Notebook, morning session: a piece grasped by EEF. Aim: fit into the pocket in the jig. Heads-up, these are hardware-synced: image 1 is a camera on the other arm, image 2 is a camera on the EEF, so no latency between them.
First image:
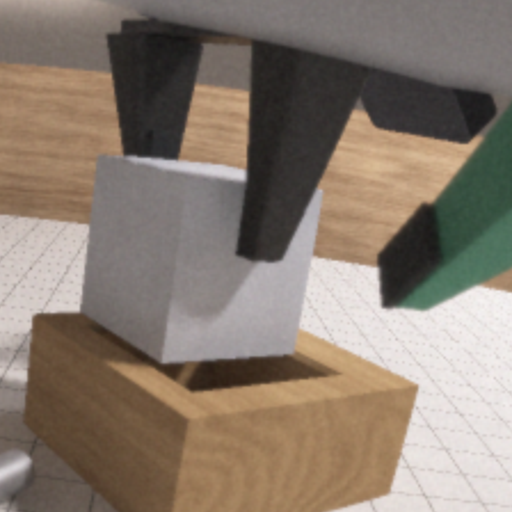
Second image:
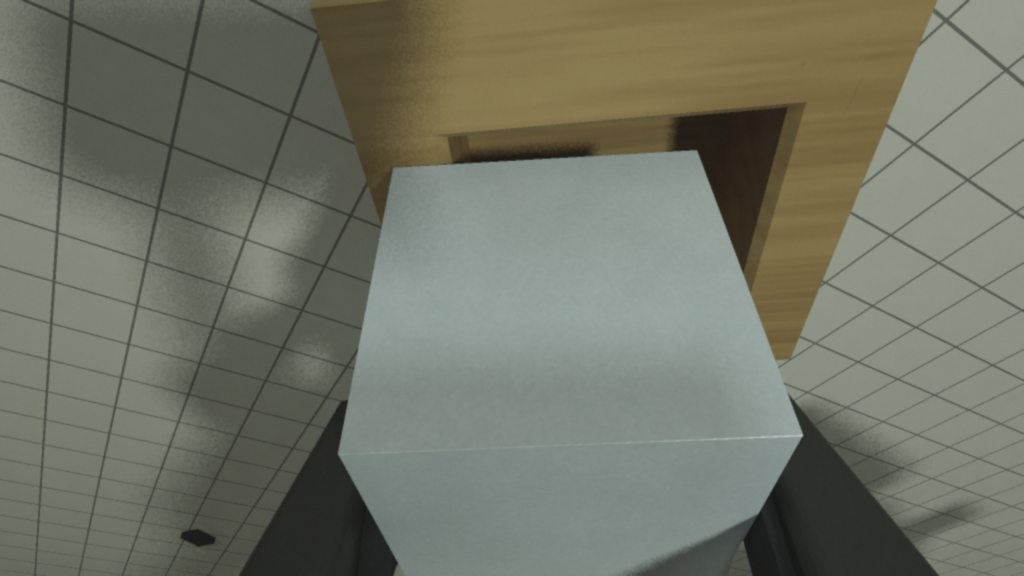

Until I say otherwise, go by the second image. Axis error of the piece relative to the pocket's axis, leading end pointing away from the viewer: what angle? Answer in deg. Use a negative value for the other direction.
0
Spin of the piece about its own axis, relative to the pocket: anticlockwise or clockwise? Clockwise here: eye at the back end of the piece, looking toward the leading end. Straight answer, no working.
clockwise
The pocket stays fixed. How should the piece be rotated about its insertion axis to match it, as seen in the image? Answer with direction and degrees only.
counterclockwise 2 degrees
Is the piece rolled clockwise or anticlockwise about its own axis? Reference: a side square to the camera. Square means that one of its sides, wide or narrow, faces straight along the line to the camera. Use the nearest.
clockwise
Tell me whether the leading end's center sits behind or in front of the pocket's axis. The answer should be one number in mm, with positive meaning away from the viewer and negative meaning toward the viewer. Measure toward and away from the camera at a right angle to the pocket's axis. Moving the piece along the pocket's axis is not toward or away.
0.4
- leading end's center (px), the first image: x=184, y=332
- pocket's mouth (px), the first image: x=211, y=348
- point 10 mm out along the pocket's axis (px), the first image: x=216, y=320
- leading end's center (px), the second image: x=546, y=265
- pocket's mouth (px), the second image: x=611, y=251
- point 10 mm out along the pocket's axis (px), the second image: x=617, y=285
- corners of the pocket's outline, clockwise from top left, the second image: x=446, y=143, x=791, y=113, x=732, y=329, x=486, y=346
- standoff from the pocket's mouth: 1.3 mm
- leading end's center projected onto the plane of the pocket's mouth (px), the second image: x=546, y=260
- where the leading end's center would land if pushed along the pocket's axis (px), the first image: x=184, y=335
